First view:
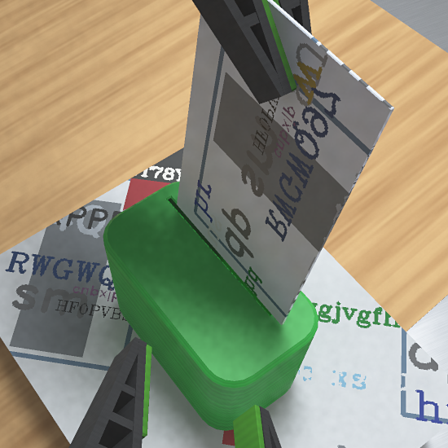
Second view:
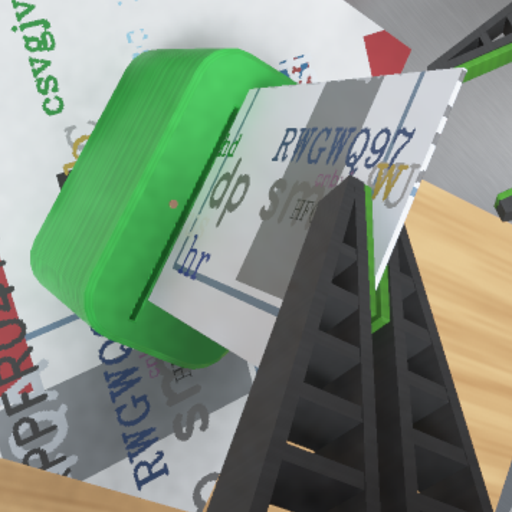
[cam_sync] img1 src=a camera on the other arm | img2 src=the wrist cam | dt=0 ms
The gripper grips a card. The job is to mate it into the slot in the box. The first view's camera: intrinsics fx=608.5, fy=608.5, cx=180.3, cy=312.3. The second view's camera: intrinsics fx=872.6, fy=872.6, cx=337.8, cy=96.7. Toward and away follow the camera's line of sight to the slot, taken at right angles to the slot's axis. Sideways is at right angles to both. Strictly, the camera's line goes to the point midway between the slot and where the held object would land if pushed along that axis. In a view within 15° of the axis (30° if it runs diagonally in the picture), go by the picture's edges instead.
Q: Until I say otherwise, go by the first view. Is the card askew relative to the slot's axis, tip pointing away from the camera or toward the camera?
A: Toward

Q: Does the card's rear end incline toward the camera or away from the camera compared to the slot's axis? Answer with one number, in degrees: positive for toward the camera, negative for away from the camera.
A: -3

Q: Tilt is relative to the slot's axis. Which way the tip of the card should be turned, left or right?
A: It should be turned to the right.

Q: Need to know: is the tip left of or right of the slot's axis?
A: Right

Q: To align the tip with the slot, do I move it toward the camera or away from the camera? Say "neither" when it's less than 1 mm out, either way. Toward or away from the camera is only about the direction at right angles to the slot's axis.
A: Away

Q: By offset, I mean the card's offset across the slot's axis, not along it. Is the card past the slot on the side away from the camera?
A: No

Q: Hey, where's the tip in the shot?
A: [227, 261]

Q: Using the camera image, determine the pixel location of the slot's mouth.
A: [218, 253]

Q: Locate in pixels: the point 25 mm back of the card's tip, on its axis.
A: [241, 213]

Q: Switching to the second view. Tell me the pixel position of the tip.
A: [201, 191]

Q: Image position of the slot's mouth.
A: [186, 210]

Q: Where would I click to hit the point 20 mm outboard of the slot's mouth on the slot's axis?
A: [223, 224]

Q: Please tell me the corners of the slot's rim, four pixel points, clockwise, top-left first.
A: [233, 110], [238, 112], [137, 317], [132, 315]

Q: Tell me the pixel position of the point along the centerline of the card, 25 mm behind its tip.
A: [242, 199]

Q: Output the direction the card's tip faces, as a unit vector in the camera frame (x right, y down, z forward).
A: [-0.47, 0.03, 0.88]

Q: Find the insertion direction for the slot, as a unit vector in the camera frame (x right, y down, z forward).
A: [-0.54, -0.04, 0.84]

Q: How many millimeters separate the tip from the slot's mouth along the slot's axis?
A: 2 mm

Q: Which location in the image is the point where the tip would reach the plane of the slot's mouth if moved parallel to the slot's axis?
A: [198, 190]

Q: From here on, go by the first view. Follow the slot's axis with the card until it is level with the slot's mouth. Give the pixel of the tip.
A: [227, 265]
